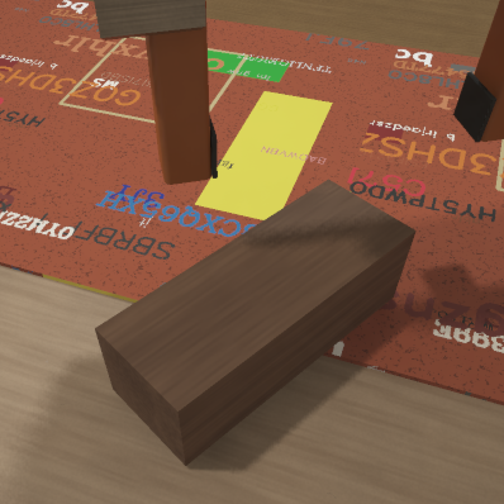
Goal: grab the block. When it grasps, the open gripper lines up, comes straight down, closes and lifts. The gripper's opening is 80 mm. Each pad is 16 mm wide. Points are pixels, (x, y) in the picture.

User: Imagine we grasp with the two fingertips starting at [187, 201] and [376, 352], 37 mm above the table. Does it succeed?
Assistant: No.
